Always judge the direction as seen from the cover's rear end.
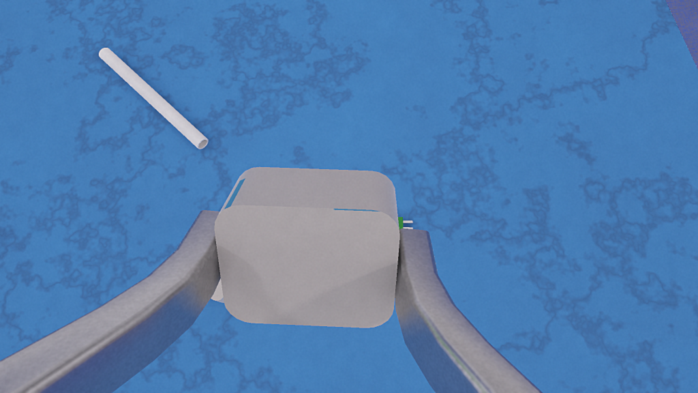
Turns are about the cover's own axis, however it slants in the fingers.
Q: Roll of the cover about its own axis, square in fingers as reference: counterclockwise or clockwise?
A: Counterclockwise
